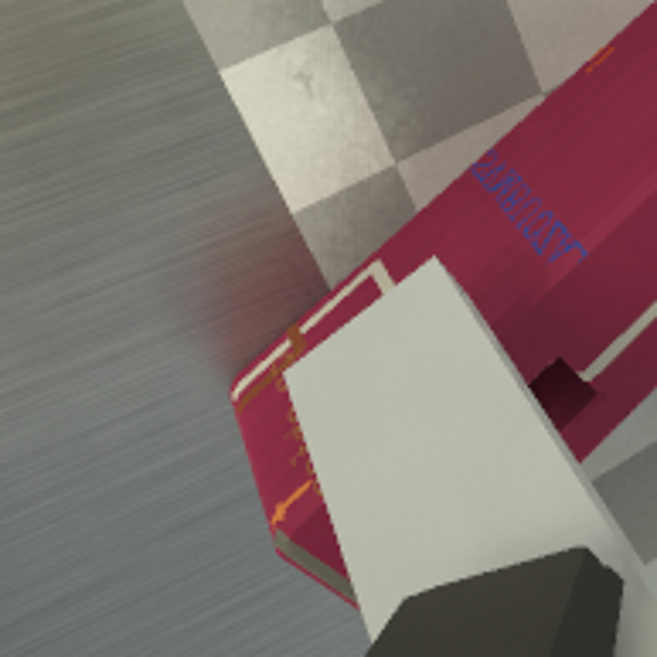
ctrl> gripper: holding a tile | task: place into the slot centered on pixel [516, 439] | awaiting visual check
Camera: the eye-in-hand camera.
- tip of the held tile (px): [378, 333]
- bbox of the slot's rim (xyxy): [427, 358, 600, 521]
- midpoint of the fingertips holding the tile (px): [564, 627]
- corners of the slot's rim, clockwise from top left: [427, 486], [560, 358], [600, 396], [472, 521]
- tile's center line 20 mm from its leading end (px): [431, 441]
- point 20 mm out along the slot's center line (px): [586, 553]
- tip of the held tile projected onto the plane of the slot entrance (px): [369, 316]
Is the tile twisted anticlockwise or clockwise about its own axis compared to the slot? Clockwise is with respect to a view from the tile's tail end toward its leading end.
clockwise
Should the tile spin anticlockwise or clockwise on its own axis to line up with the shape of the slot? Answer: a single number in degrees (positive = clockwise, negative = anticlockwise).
-6
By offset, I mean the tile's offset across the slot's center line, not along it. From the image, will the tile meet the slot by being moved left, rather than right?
No
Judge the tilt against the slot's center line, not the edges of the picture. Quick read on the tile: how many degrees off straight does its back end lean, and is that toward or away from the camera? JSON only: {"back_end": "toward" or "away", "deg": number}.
{"back_end": "toward", "deg": 2}
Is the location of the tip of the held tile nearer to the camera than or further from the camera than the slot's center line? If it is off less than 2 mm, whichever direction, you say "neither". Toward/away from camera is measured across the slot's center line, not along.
nearer
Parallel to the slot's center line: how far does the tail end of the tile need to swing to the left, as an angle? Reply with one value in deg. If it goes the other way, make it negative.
-1
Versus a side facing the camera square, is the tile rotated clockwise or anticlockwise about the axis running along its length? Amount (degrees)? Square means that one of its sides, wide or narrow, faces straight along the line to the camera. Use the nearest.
13° anticlockwise
